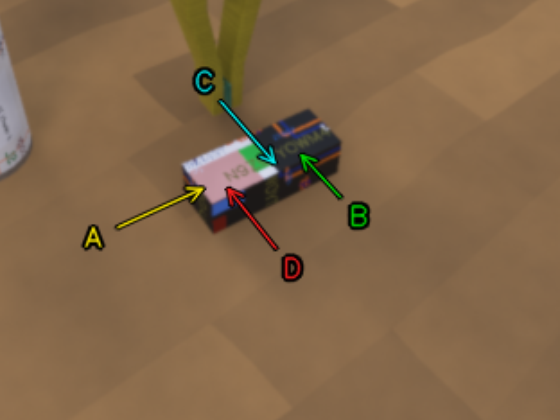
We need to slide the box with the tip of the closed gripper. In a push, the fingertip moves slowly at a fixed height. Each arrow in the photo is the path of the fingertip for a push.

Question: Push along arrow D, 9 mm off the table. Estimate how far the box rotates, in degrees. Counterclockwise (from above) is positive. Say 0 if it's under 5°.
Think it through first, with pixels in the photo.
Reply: The push goes from (275, 248) to (228, 189).
In the photo, it goes mostly up.
The center of mass is at (263, 168). Projected to the push's height, it's at (263, 173).
The push's line passes left of the center of mass.
Pushing up, left of the center of mass, turns it clockwise.
Answer: -28
